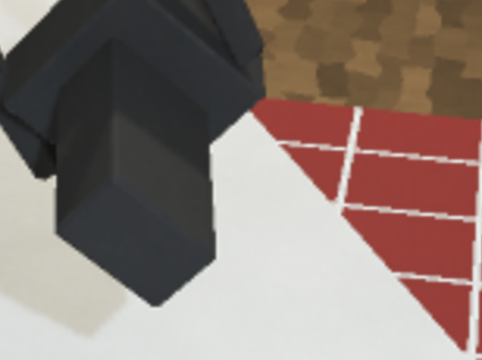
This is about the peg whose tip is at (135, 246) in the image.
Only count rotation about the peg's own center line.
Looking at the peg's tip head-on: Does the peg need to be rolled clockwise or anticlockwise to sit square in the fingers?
Clockwise
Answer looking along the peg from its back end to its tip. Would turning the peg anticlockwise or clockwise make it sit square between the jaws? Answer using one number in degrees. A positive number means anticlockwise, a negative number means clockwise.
14
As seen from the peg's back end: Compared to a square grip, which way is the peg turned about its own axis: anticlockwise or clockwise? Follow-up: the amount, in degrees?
14 degrees clockwise
